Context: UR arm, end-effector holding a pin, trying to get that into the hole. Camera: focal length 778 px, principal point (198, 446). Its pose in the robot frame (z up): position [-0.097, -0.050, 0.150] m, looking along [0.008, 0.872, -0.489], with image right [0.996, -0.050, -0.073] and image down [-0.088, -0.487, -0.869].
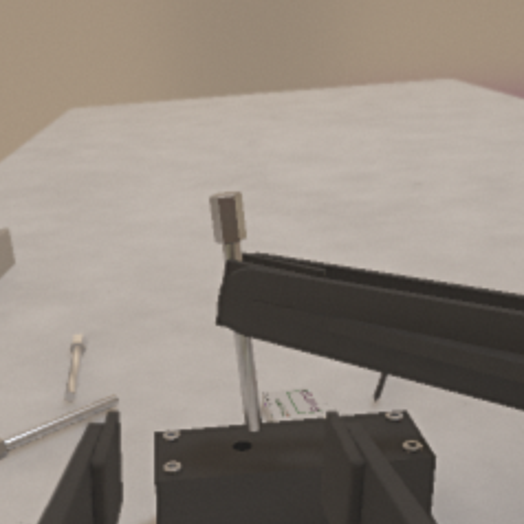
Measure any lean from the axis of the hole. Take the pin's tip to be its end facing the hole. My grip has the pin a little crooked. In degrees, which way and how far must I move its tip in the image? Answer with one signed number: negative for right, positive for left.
4.2°
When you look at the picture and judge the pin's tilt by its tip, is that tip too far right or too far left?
The tip is too far right.
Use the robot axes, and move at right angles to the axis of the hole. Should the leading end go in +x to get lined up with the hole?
no
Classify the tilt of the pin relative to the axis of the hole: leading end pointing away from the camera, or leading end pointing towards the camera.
towards
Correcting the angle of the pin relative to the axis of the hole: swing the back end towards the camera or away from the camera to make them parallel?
towards
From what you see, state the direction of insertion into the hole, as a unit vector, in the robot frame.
[0.00, 0.00, -1.00]
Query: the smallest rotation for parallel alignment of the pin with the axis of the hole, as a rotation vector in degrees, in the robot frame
[5, 4, 0]
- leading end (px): (254, 428)
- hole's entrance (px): (242, 446)
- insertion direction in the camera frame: [0.07, 0.87, 0.49]
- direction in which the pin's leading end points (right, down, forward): [0.14, 0.90, 0.42]
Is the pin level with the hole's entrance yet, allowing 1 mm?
no
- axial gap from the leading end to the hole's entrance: 6.6 mm
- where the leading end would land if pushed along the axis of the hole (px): (255, 447)
